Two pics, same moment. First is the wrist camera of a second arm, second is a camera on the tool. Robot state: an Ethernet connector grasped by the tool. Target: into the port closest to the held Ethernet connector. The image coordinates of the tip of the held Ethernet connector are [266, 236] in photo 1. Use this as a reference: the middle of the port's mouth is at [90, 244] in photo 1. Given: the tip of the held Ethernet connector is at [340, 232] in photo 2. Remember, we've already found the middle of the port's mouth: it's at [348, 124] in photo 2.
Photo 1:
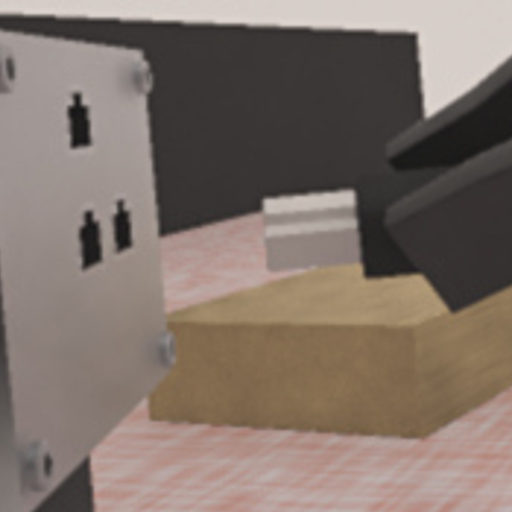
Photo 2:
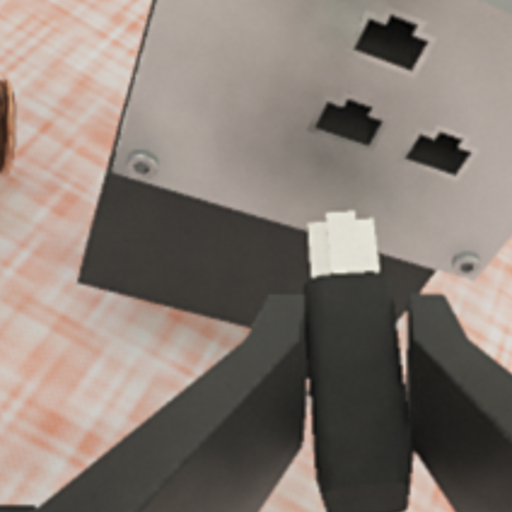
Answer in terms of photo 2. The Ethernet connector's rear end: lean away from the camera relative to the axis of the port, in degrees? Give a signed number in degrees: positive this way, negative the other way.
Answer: 1.7
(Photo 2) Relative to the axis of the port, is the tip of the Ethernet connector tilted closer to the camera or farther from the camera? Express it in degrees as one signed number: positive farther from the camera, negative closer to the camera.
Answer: -1.7
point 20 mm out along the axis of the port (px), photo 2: [348, 194]
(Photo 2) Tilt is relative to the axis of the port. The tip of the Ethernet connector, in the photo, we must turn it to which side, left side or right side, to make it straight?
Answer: right
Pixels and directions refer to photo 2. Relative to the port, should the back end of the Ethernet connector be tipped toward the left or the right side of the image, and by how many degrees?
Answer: Toward the left side, 4.8 degrees
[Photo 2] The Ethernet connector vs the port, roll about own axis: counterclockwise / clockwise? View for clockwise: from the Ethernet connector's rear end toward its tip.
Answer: counterclockwise
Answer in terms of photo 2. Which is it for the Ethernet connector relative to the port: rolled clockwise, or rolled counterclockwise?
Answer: counterclockwise
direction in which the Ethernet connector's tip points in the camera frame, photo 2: [-0.07, -0.83, 0.55]
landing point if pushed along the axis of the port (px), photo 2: [342, 126]
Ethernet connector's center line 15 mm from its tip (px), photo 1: [358, 227]
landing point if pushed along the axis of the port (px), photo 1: [89, 251]
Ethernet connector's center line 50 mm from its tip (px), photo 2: [365, 477]
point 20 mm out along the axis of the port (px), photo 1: [210, 234]
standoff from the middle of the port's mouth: 29.4 mm
